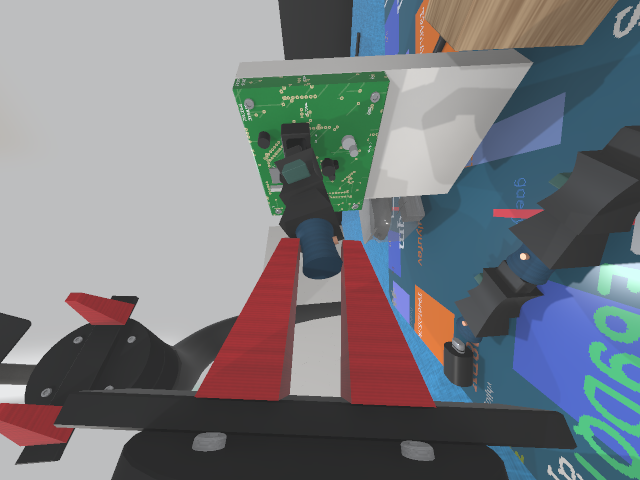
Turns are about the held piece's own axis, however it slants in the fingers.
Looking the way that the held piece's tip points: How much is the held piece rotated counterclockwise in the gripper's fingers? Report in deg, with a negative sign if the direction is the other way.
17
